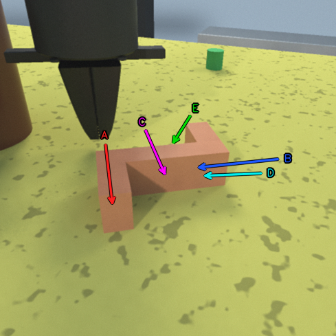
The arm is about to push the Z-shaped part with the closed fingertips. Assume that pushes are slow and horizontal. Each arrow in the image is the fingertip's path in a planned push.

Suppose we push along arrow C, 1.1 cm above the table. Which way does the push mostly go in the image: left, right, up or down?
down

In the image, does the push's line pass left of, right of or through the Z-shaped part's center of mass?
Through it

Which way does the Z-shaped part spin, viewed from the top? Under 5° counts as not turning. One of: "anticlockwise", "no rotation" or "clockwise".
no rotation
